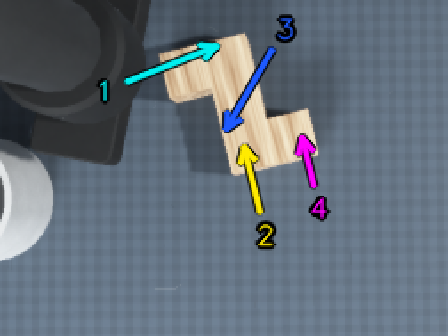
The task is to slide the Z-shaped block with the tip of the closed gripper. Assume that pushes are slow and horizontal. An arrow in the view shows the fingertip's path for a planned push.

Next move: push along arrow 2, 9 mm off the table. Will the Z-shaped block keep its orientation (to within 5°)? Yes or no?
Yes
